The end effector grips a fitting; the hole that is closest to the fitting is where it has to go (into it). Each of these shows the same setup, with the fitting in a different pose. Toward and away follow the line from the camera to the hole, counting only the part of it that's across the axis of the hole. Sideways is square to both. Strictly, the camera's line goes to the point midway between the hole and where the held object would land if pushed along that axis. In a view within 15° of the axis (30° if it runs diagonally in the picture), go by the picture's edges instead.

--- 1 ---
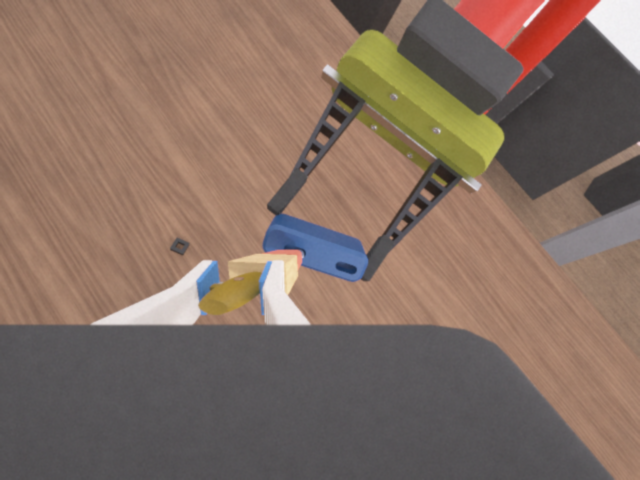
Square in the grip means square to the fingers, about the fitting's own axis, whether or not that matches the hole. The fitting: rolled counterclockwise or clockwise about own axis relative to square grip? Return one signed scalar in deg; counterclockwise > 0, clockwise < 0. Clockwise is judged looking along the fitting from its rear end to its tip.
3
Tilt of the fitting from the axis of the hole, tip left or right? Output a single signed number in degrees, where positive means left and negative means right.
-18
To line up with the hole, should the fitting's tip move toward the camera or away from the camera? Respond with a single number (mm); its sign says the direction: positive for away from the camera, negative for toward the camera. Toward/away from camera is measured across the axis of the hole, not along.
0.0

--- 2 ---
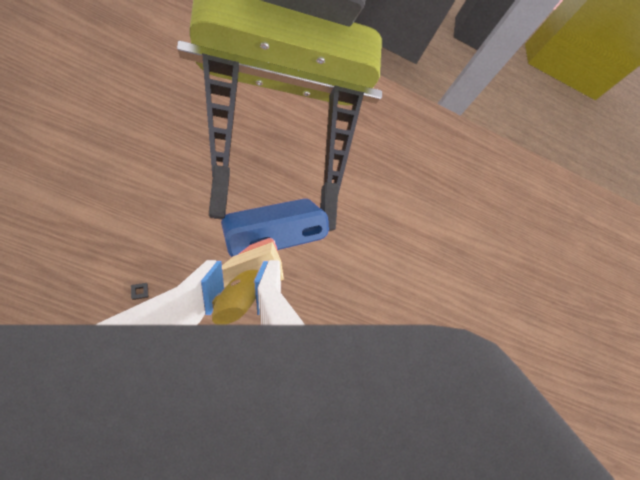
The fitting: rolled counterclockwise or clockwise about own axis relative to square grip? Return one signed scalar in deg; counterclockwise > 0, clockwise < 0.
21
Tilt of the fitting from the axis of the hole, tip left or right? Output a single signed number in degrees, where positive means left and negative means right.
-17
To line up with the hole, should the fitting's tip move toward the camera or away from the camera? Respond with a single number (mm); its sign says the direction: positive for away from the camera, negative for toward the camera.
0.9

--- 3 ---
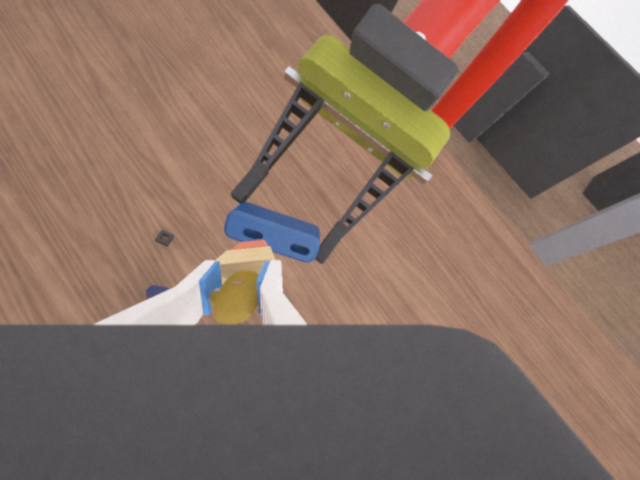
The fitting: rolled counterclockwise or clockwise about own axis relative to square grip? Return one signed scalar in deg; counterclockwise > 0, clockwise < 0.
4
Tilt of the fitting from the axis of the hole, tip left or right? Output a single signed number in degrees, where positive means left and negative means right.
6
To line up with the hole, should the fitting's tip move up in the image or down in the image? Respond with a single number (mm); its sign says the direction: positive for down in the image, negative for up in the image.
2.0

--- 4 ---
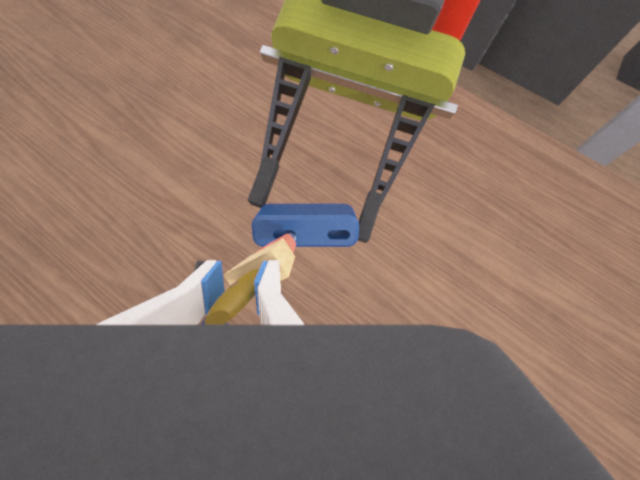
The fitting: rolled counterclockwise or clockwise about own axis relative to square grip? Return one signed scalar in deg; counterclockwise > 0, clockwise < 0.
32
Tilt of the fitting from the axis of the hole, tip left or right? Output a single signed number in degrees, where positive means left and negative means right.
-12

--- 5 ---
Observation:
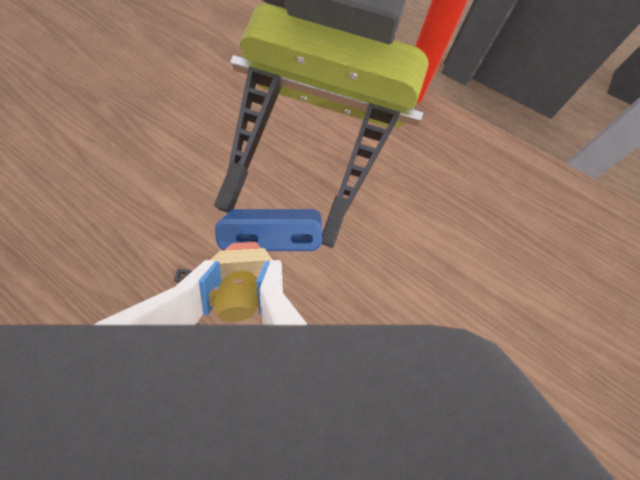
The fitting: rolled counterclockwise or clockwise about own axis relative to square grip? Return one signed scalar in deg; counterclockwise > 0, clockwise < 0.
0
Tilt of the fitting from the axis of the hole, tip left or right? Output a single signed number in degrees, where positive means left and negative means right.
11
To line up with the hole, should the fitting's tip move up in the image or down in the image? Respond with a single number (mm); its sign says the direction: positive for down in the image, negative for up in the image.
-1.7

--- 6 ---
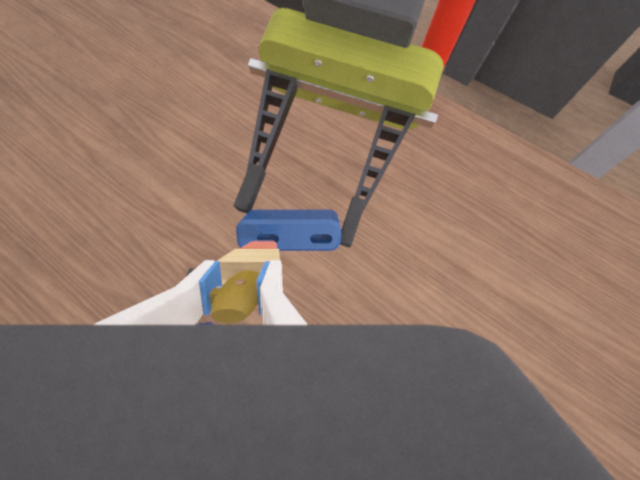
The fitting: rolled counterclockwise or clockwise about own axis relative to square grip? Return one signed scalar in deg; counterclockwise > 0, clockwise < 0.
0
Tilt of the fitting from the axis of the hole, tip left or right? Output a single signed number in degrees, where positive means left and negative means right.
0
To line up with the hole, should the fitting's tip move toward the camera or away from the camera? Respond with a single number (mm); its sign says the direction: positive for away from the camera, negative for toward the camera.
0.0

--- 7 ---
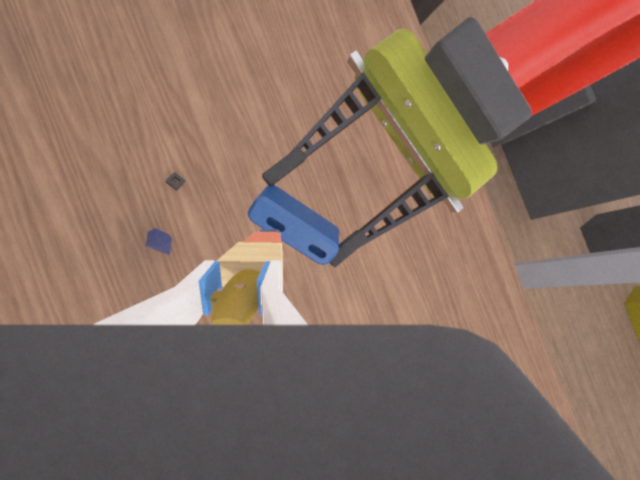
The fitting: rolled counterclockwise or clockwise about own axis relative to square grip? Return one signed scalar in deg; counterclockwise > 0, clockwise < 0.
0
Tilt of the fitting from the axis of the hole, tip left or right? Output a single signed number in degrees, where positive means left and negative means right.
2
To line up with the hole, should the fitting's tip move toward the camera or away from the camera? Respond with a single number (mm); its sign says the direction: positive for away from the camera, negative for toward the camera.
4.2
